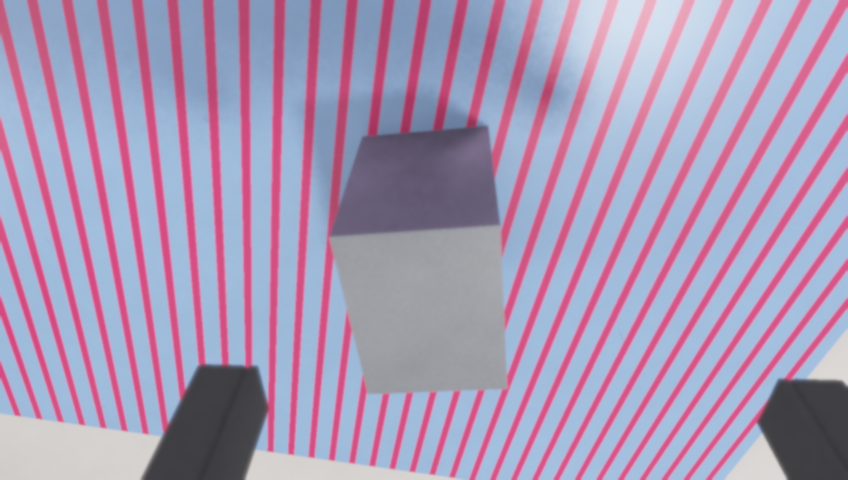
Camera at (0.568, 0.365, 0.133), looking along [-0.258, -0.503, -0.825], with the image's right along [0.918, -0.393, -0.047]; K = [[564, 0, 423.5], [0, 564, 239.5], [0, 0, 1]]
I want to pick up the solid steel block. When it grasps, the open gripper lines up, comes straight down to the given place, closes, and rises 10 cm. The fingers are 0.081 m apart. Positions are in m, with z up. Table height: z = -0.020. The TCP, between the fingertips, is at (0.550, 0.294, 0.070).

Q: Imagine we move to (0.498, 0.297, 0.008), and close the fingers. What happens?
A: A finger hits the solid steel block on the way in.

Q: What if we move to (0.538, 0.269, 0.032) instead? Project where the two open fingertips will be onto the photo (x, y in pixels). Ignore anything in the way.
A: (323, 341) and (654, 349)

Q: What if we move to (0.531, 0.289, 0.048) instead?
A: (233, 338) and (621, 347)

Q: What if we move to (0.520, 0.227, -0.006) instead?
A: (357, 358) and (590, 364)

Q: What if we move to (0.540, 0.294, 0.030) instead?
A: (279, 260) and (639, 265)

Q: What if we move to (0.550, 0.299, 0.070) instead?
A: (247, 365) and (762, 378)

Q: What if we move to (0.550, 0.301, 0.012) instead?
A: (317, 184) and (652, 187)
